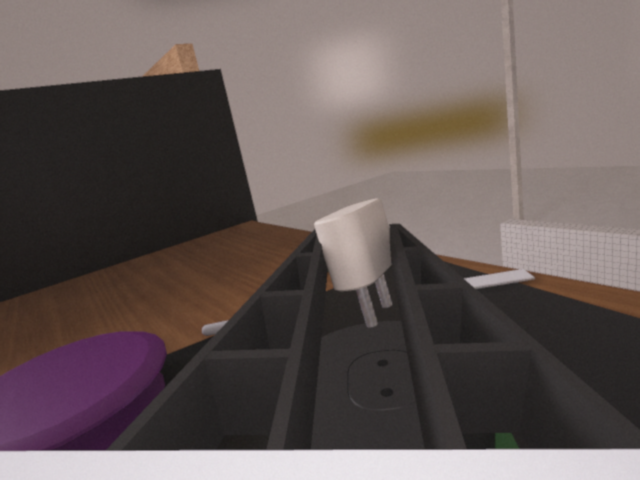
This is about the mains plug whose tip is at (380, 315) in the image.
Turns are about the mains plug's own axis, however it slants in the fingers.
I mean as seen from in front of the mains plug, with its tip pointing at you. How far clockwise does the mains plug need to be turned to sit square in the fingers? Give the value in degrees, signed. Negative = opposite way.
22.6
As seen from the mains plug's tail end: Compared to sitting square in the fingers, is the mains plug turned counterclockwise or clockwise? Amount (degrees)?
clockwise, 22.6 deg
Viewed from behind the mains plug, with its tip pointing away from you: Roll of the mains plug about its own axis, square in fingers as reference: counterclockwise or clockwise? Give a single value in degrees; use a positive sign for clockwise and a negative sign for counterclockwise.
22.6
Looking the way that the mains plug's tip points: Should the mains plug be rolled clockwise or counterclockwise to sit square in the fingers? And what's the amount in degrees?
counterclockwise, 22.6 deg
